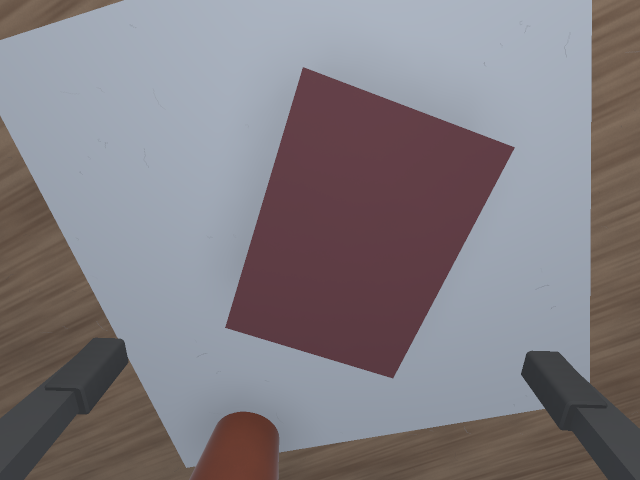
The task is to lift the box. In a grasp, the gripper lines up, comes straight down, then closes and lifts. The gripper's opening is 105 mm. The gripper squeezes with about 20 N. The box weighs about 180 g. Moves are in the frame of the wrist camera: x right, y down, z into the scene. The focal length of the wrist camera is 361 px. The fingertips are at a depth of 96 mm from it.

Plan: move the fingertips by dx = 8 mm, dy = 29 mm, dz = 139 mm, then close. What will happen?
It slips out as the fingers close.

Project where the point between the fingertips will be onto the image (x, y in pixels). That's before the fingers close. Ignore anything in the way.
[333, 332]
